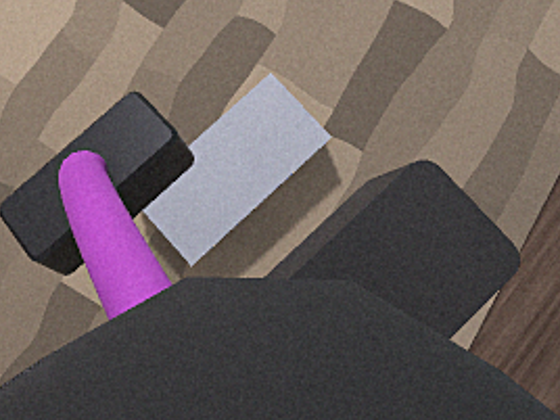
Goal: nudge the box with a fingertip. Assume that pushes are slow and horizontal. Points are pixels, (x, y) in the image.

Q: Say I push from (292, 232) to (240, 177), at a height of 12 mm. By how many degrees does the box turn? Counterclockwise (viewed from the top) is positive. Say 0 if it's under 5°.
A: 0
